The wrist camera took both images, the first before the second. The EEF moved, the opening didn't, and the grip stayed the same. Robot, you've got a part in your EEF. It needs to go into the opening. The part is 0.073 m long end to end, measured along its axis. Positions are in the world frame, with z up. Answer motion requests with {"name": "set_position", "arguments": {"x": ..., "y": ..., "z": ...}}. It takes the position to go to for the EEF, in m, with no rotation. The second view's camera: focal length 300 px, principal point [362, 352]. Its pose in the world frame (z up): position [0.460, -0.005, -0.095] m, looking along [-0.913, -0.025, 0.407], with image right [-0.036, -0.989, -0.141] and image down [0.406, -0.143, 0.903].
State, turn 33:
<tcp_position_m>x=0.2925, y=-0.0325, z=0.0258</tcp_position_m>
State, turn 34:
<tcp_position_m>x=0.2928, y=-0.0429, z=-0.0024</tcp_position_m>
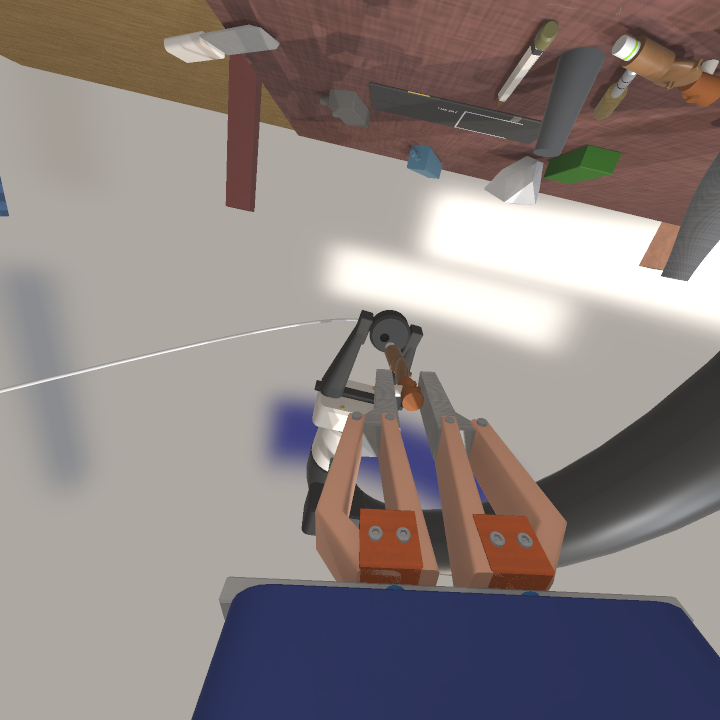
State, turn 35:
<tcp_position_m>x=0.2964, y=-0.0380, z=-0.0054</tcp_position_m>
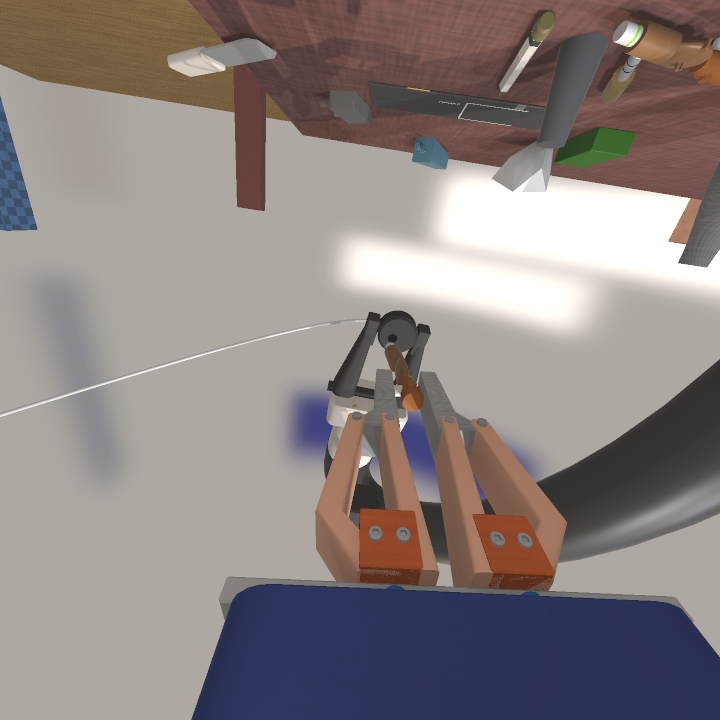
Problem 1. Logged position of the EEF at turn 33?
x=0.2925, y=-0.0325, z=0.0258
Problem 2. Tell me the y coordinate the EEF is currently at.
-0.0380 m
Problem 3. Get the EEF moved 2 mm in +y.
{"name": "set_position", "arguments": {"x": 0.2964, "y": -0.0360, "z": -0.0054}}
